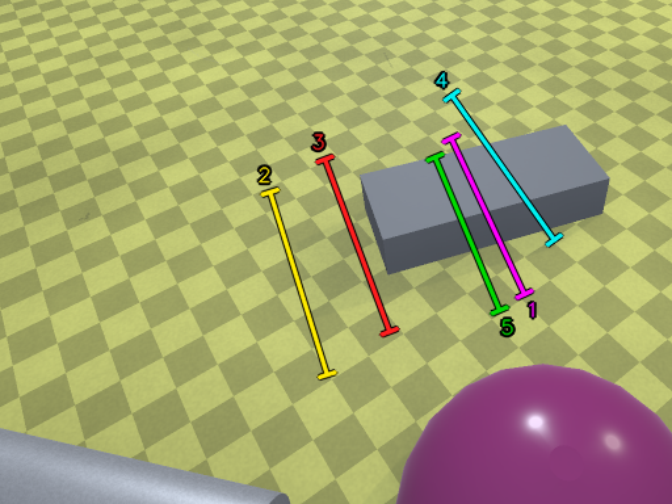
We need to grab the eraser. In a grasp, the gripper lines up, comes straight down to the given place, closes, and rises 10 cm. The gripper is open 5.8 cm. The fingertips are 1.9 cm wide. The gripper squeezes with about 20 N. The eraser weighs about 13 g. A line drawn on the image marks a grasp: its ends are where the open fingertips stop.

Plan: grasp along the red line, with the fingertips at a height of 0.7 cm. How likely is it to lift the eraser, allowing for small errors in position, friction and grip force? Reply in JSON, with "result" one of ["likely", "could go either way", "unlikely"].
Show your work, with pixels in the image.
Open fingertips: (324, 159) and (389, 331)
Way in: clear.
The fingers overlap it by 0.5 cm from their tips.
Width at the pads: 2.2 cm
Once gripped, the pads press on it head-on.
Weight: about 13 g
Center of mass: (483, 194), 2.8 cm horizontally from the middle of where it's gripped
The pads can hold that.
Answer: {"result": "likely"}
